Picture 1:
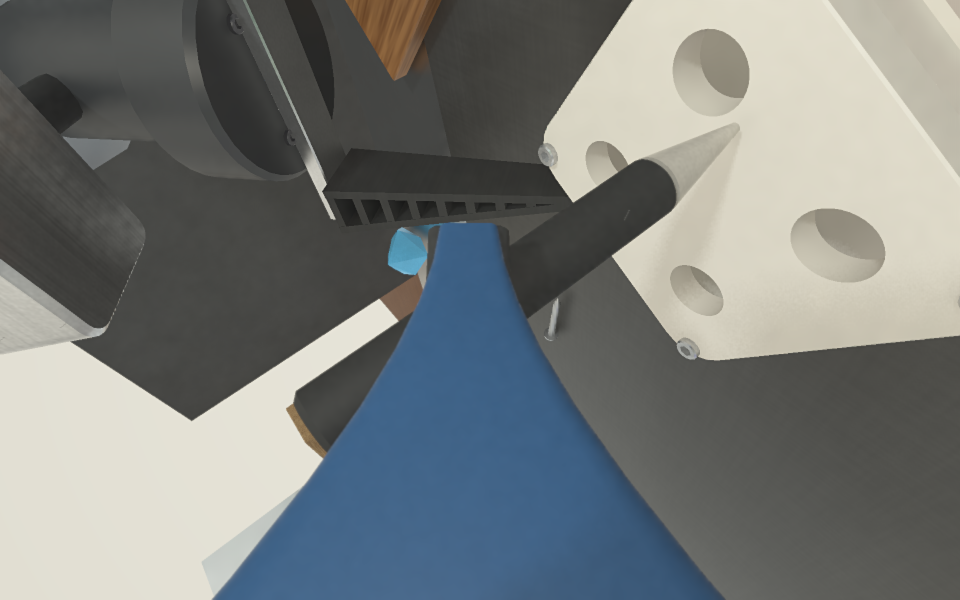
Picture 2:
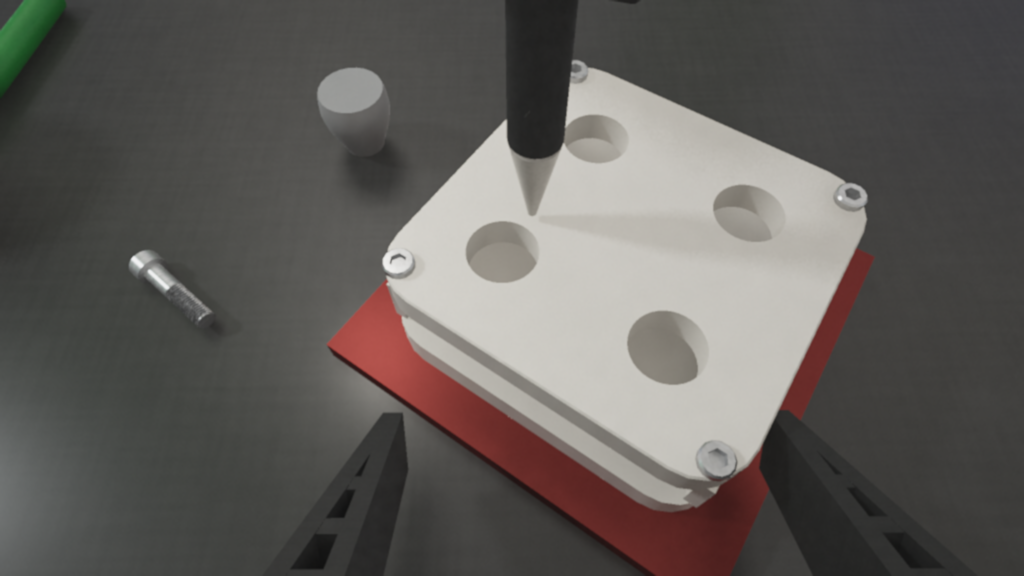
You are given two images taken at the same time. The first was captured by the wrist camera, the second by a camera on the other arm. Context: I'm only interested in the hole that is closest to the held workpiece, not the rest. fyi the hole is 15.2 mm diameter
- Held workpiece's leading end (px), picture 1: (734, 127)
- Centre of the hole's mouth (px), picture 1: (708, 74)
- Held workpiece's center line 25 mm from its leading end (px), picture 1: (637, 196)
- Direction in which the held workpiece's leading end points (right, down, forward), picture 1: [0.78, -0.55, 0.29]
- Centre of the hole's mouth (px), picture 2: (502, 251)
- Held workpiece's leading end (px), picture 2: (532, 212)
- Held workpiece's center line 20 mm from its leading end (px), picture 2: (535, 145)
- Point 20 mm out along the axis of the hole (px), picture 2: (500, 188)
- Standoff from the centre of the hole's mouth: 1.9 mm
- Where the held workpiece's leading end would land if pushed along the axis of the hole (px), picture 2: (531, 218)
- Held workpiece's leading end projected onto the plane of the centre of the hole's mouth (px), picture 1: (741, 122)

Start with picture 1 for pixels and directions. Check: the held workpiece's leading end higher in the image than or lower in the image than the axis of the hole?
Lower

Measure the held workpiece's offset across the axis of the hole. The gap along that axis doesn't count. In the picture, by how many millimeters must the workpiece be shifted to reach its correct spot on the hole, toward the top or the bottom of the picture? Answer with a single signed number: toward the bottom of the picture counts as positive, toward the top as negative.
-10.4 mm

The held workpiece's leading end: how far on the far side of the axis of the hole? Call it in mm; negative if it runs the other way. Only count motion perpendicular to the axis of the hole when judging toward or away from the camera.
-0.6

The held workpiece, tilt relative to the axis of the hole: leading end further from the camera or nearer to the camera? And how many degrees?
0°

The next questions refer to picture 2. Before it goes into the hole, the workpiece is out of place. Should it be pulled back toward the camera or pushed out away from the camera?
Pulled back

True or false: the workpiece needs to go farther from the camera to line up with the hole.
False
